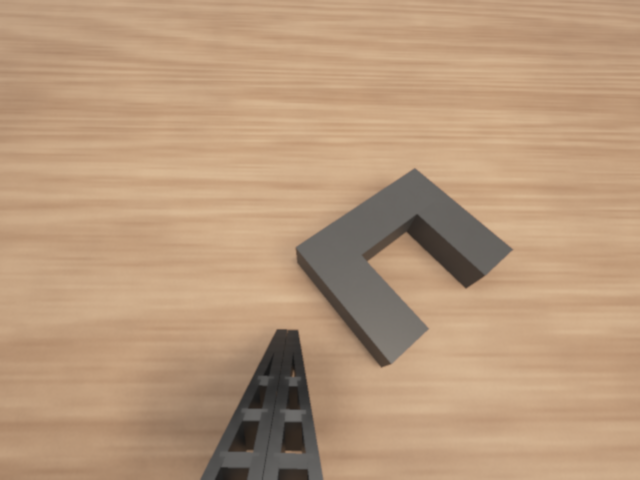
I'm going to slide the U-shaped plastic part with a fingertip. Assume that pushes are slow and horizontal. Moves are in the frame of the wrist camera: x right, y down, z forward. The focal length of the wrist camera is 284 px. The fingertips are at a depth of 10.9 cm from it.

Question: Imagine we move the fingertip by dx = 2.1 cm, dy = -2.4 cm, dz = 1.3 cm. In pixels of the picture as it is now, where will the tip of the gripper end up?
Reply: [338, 270]

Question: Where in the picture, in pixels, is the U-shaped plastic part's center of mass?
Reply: [393, 249]

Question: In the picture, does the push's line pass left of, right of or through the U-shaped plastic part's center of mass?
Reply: Left of it

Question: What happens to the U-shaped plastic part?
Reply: It slides, and turns clockwise by about 5° (seen from above).
